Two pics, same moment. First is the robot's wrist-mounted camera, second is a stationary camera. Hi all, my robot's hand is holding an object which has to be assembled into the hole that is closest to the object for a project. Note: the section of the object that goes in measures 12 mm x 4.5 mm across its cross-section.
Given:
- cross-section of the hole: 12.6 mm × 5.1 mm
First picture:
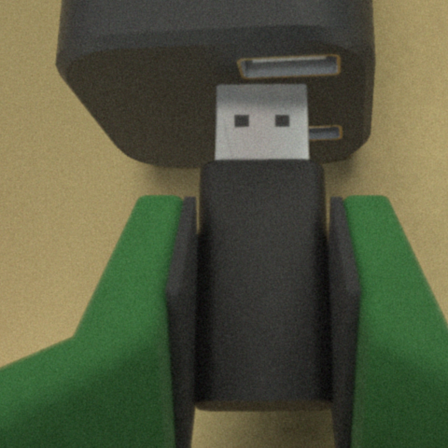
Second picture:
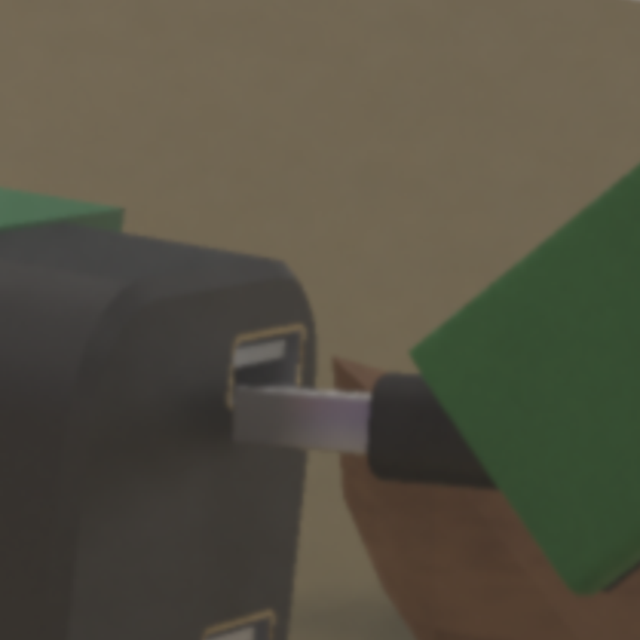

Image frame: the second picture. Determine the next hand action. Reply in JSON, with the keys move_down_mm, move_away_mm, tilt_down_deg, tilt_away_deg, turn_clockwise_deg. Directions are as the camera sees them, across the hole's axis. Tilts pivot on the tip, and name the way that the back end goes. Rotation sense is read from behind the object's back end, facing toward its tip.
{"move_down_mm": -3.9, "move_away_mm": 3.4, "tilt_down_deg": 6, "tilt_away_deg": 0, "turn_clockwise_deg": -6}
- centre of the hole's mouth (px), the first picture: (289, 66)
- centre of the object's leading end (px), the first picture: (261, 92)
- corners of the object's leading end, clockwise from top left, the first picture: (216, 83), (306, 83), (305, 100), (218, 100)
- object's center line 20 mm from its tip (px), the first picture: (262, 230)
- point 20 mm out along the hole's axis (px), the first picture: (291, 212)
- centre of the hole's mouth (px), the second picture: (266, 366)
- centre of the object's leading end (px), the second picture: (262, 415)
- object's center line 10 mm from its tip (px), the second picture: (380, 424)
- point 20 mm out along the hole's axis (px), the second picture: (499, 409)
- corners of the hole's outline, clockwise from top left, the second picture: (235, 341), (302, 328), (295, 390), (229, 405)
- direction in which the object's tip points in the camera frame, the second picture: [-0.86, -0.02, 0.51]
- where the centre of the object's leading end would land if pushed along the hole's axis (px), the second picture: (240, 411)
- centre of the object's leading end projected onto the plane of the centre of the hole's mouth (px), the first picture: (261, 79)
